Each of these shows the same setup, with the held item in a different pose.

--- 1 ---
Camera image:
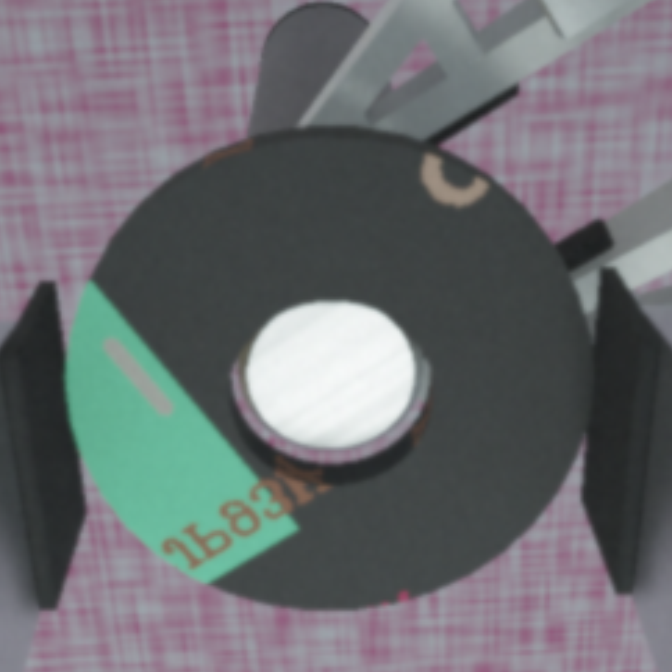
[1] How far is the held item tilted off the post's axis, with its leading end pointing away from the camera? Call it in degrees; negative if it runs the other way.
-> 0
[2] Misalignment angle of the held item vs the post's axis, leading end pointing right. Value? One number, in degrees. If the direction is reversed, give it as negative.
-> 0
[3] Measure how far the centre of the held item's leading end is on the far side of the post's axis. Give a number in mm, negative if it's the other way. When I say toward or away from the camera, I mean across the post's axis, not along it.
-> 0
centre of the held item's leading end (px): (331, 376)
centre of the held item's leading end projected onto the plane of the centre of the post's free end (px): (331, 375)

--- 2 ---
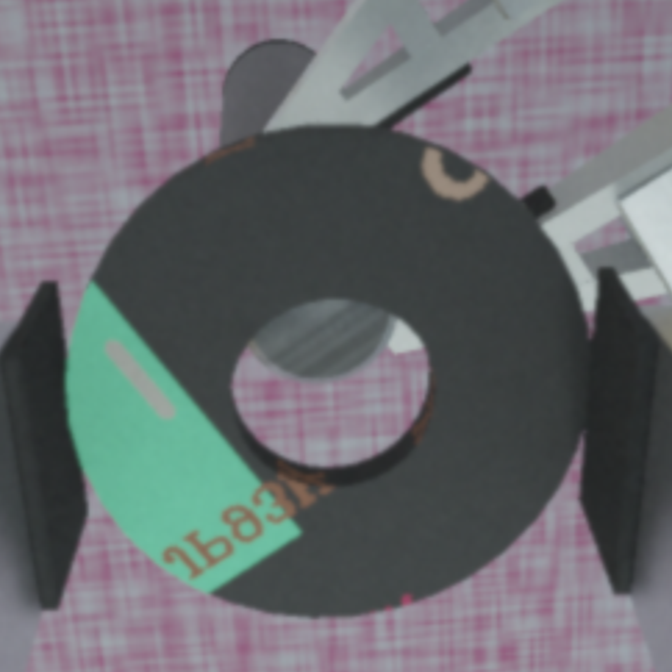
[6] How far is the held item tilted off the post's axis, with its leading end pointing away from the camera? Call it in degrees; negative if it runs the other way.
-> -1
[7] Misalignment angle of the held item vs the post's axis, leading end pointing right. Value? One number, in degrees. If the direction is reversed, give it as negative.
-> 0
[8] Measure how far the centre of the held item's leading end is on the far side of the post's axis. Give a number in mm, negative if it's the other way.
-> 0
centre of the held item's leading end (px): (330, 377)
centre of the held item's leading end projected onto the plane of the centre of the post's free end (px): (318, 312)

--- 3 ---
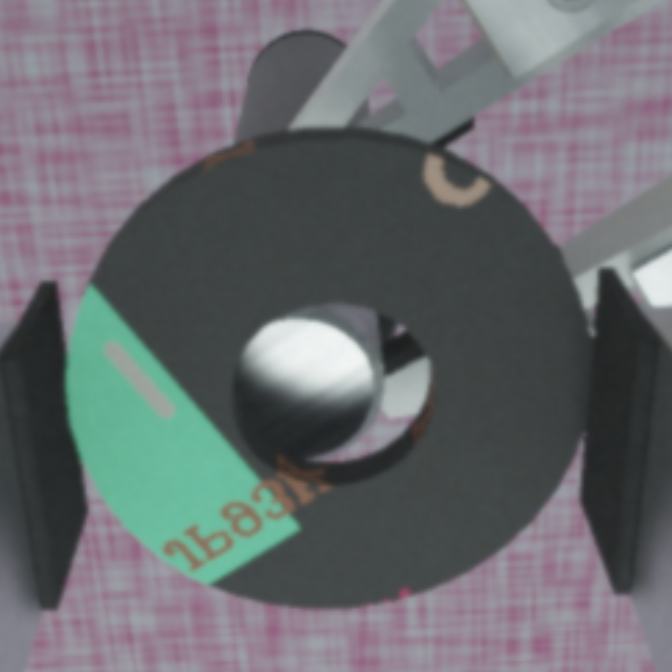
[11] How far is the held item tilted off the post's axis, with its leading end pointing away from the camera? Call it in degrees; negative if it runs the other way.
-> -1
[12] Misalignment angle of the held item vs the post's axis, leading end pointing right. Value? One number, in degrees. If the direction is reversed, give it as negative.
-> -2
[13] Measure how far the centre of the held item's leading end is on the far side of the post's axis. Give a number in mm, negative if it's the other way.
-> -4
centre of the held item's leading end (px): (331, 376)
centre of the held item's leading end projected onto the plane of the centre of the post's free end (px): (330, 348)

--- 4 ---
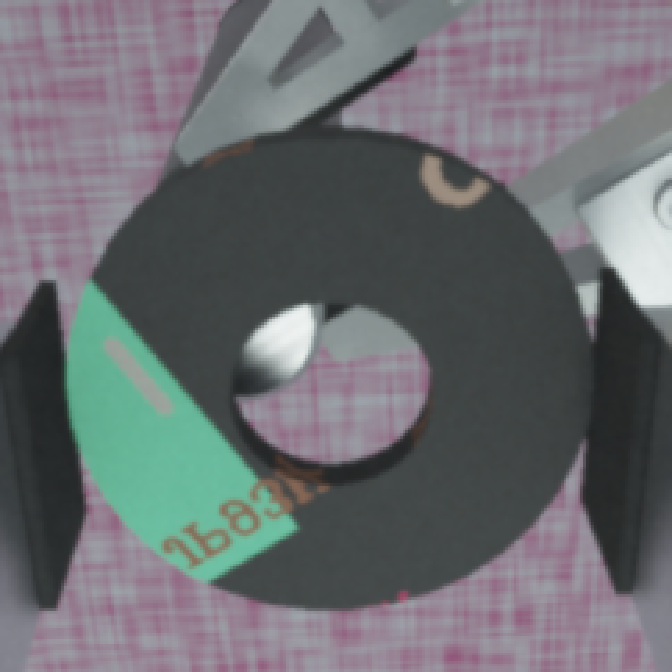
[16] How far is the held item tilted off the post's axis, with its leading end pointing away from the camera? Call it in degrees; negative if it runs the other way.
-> 0
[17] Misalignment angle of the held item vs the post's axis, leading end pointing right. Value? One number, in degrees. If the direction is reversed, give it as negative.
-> 0
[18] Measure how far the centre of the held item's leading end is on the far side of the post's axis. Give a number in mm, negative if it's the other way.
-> 1
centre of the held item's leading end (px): (331, 376)
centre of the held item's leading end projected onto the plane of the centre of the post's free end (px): (330, 343)

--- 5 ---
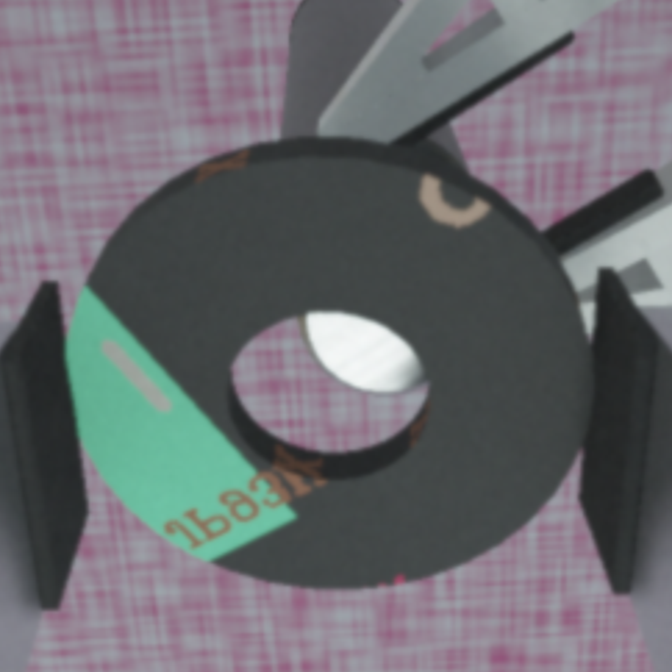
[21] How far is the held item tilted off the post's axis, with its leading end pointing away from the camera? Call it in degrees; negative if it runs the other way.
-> -9
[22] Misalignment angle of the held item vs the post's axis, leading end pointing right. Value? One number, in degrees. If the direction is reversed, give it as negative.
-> 4
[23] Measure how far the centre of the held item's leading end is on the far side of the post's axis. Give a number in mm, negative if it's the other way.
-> 3
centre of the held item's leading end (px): (330, 373)
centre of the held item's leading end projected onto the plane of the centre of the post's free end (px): (330, 355)

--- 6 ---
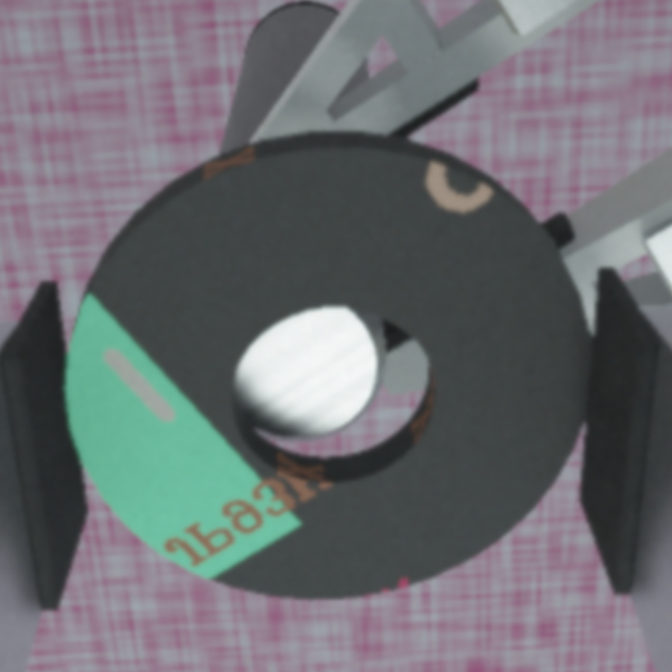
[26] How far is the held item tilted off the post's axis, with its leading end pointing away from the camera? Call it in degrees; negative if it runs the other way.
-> -5
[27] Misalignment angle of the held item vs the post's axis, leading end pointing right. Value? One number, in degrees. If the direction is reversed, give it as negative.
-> -4
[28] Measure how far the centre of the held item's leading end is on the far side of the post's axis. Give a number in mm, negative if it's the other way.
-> 0
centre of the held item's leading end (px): (330, 374)
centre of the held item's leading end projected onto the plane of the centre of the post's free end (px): (330, 362)

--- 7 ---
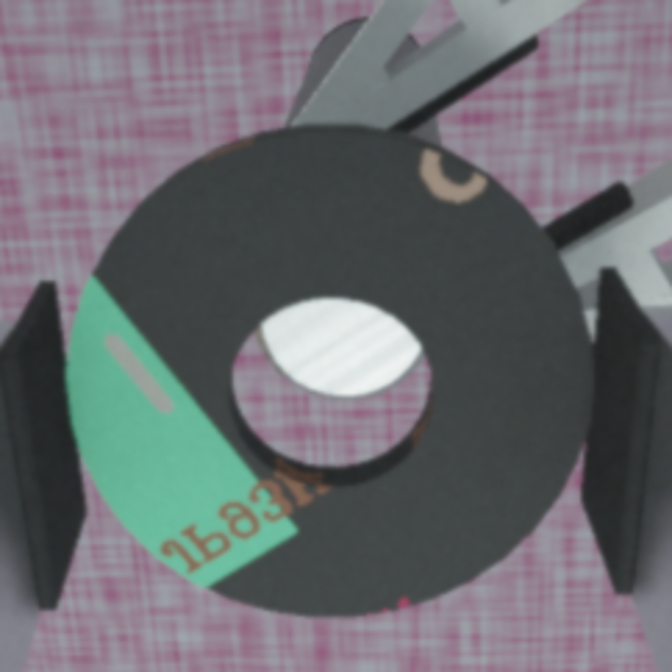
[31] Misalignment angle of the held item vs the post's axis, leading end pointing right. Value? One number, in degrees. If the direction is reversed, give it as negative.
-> -2
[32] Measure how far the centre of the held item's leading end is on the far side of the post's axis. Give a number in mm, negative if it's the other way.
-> 4
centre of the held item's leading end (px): (331, 377)
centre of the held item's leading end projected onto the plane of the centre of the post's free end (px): (332, 366)

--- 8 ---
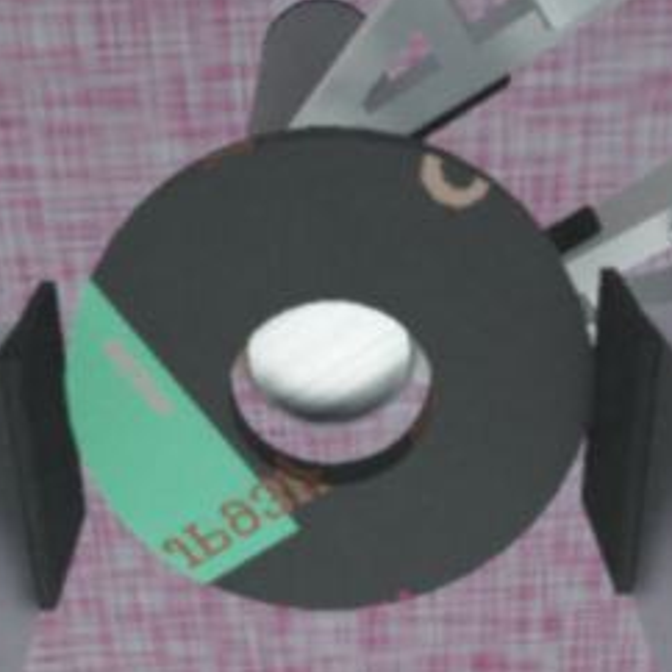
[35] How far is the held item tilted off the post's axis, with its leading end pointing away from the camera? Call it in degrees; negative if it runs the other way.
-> 0
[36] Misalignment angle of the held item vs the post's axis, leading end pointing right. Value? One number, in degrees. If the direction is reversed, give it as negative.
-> 0
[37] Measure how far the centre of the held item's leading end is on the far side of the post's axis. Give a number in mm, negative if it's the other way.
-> 0
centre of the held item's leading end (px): (331, 376)
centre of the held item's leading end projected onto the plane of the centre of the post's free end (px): (330, 352)
